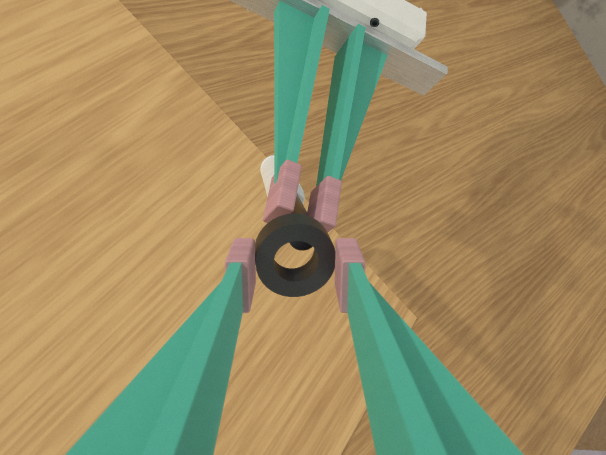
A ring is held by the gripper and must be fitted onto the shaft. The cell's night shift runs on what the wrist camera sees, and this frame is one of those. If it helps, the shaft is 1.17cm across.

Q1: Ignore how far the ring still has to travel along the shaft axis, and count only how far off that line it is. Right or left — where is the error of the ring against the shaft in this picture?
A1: Left

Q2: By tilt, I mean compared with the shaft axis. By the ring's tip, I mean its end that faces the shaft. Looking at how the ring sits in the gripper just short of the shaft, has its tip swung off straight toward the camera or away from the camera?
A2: Its tip has swung 4.9° toward the camera.

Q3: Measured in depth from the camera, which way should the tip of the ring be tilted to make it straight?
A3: Away from the camera
